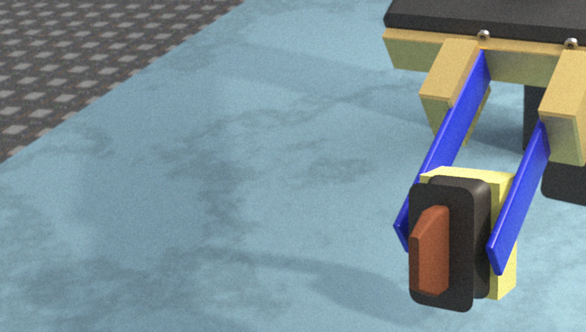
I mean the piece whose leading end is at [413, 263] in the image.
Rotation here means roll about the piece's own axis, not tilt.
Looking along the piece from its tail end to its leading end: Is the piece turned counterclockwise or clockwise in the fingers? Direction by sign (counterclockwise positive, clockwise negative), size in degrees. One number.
-5
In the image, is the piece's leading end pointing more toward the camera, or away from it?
toward
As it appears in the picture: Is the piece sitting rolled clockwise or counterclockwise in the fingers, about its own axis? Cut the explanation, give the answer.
counterclockwise
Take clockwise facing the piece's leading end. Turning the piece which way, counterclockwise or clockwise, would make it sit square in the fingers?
clockwise
